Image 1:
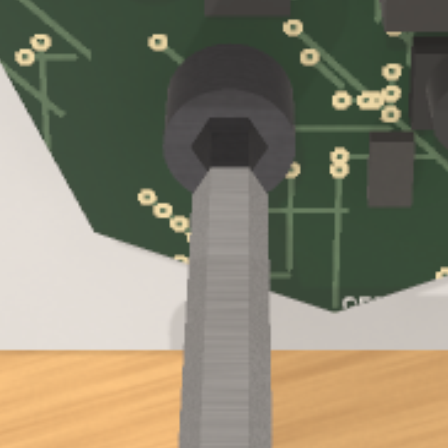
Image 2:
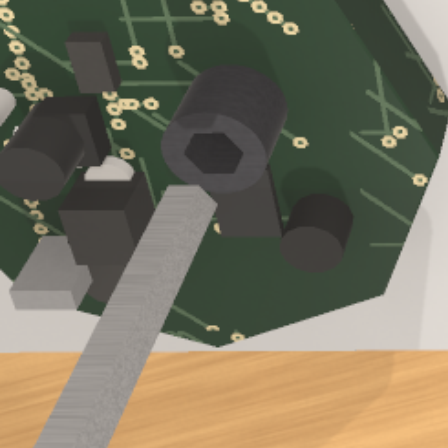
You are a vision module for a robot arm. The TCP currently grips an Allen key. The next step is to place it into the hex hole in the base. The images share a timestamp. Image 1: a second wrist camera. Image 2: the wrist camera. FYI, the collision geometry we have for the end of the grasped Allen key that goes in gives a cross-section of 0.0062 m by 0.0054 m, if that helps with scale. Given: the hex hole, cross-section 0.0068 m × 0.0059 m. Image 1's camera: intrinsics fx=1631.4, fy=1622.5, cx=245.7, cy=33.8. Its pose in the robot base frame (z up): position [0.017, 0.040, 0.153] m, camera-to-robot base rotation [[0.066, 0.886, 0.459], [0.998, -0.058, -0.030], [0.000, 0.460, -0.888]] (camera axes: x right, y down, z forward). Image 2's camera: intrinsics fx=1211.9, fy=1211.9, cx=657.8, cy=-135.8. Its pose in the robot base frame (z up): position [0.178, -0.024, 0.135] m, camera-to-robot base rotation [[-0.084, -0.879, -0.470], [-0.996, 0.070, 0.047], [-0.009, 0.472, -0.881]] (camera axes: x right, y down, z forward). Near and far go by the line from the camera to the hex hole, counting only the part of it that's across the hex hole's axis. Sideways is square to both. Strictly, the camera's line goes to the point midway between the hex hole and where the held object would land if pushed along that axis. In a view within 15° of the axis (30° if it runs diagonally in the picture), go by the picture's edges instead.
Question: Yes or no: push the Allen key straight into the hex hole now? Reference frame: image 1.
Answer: Yes. It's lined up and straight, so slide it straight in.
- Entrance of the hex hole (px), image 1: (229, 147)
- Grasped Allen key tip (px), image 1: (230, 192)
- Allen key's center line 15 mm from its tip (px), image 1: (228, 301)
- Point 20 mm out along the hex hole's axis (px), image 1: (226, 283)
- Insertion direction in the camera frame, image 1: [0.00, -0.46, 0.89]
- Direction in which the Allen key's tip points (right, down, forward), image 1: [0.00, -0.46, 0.89]
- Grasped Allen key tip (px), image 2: (189, 202)
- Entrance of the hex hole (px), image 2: (213, 153)
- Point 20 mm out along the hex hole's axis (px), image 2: (145, 295)
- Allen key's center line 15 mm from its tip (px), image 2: (134, 315)
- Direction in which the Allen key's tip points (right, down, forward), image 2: [0.01, -0.47, 0.88]
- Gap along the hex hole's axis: 7.4 mm
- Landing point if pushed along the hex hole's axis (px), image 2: (212, 154)
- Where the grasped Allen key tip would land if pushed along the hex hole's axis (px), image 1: (230, 146)
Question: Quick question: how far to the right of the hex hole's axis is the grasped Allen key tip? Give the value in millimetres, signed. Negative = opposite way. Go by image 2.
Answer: -0.1
